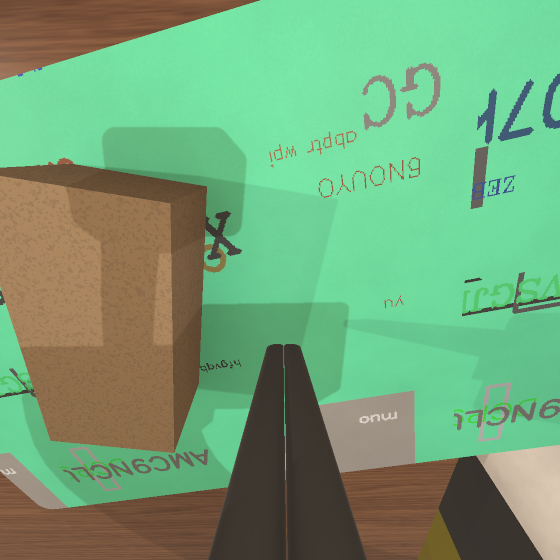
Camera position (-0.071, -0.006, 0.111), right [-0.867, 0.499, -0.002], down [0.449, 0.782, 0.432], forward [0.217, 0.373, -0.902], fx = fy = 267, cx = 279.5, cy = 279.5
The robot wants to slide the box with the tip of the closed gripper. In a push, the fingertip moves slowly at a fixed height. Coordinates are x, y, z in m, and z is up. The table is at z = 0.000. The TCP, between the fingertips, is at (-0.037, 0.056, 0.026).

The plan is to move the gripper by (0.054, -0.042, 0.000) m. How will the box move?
It slides along with almost no turn.
